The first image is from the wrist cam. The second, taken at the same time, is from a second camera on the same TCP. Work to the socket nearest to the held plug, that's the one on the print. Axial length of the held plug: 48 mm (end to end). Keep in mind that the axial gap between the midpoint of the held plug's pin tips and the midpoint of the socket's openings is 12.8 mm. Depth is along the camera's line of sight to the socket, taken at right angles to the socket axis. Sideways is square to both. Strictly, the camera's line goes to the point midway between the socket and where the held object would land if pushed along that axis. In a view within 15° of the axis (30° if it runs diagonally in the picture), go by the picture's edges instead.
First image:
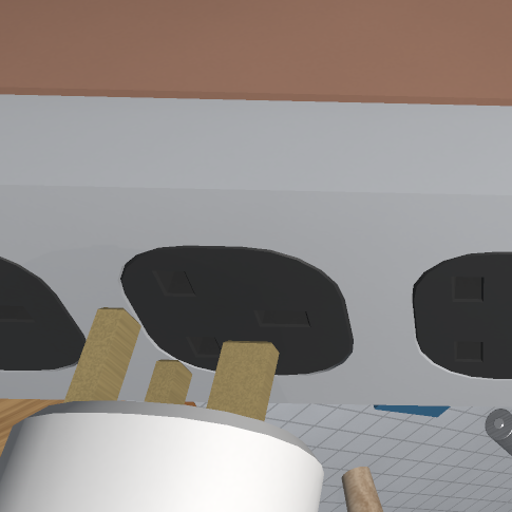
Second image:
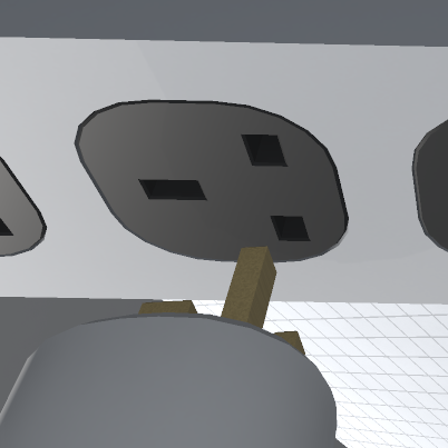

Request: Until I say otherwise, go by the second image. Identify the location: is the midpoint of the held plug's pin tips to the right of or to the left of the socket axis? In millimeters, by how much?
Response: right, 4.8 mm

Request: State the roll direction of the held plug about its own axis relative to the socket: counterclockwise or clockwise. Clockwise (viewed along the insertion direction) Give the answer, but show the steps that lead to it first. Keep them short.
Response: Across its tip, its midline runs from (147, 308) to (288, 300)
Matched to the socket, that would run from (145, 305) to (289, 303)
So it's rolled about 4° counterclockwise
=> counterclockwise

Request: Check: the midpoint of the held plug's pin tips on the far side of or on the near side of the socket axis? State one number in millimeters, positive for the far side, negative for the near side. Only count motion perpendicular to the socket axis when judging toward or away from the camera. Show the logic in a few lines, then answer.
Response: The second image: tip at (217, 304), socket at (219, 190)
The first image: tip at (207, 343), socket at (242, 318)
Let g be the gap along the axis, d the offset away from the second image's camera, and s the offset to the right in the second image
s ≈ 4.8 mm
In the second image it looks 17.6 mm out along the axis: 0.85 g + 0.53 d - 0.01 s = 17.6
In the first image it looks 4.9 mm out along the axis: 0.87 g - 0.49 d - 0.02 s = 4.9
Solving: g = 12.9 mm, d = 12.7 mm
=> +12.7

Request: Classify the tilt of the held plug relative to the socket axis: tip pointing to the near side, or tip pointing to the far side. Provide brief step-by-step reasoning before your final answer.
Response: If it were straight, the held plug would be seen about 65° from end-on
It's seen about 56° from end-on
Its back end leans 65 - 56 = 9° to the near side, so its tip points to the far side
=> far side
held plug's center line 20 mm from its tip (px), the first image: (171, 473)
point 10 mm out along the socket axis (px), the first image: (228, 367)
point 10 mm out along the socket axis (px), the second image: (202, 244)
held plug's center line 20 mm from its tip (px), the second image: (181, 421)
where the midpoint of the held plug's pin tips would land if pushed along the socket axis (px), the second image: (237, 235)
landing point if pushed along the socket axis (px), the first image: (226, 276)
